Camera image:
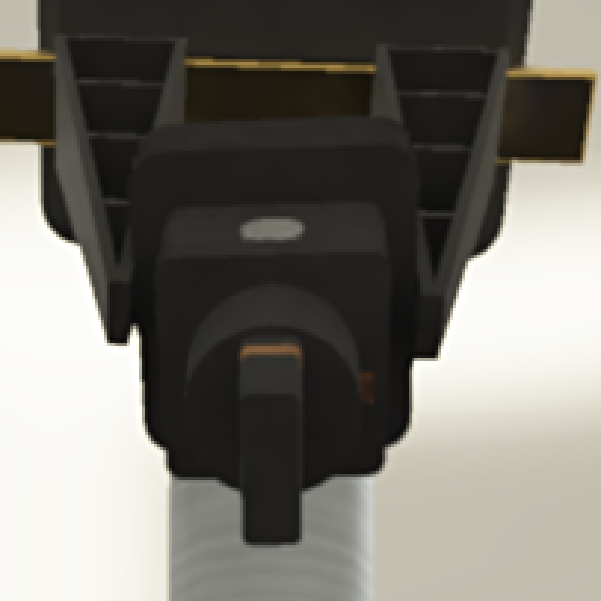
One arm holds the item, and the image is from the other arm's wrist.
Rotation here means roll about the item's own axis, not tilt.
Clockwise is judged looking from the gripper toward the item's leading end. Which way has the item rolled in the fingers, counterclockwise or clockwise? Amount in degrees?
Clockwise, 4°
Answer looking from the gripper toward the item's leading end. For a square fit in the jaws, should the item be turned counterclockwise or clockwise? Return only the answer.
Counterclockwise
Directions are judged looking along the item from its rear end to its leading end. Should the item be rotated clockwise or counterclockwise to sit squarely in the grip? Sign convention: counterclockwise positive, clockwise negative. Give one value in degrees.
4
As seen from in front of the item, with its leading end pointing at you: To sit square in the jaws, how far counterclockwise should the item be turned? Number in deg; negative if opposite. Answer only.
-4
